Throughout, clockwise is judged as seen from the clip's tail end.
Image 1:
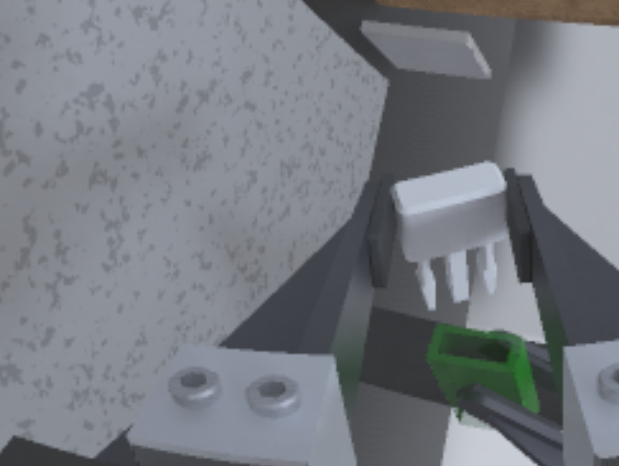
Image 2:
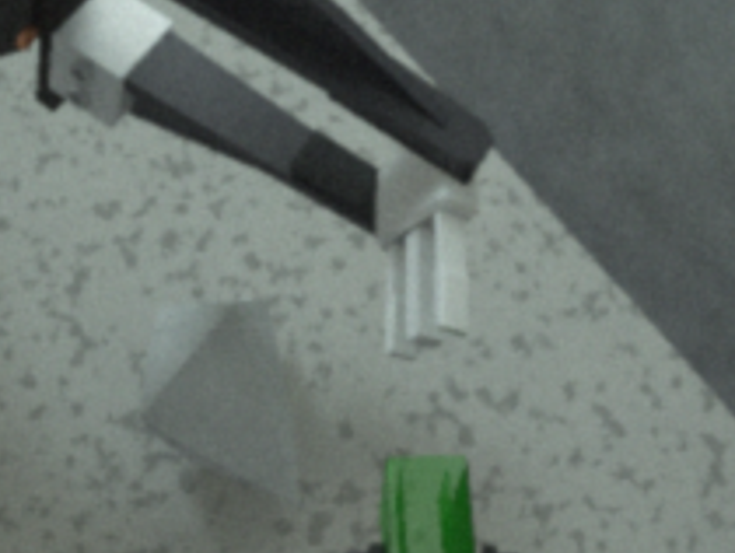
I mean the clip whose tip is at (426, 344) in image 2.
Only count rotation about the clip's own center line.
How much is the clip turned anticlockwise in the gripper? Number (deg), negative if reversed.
15

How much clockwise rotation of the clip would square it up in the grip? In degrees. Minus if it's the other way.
15

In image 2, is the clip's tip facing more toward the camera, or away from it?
toward
